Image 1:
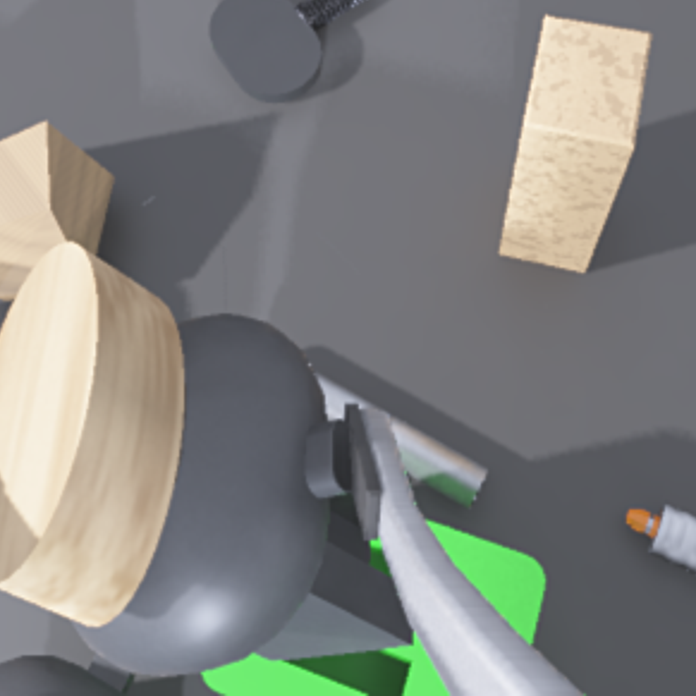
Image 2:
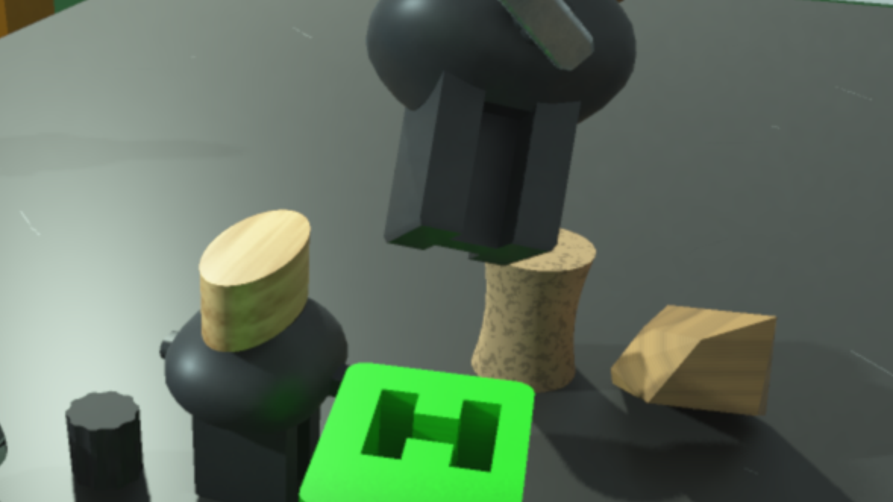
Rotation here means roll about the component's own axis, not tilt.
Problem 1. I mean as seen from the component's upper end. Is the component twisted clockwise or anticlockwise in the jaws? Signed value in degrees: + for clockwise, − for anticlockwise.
+8.2
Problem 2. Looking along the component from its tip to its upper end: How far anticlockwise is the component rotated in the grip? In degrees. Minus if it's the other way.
+8.2
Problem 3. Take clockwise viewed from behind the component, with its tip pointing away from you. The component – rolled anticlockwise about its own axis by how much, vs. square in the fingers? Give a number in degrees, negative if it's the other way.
-8.2
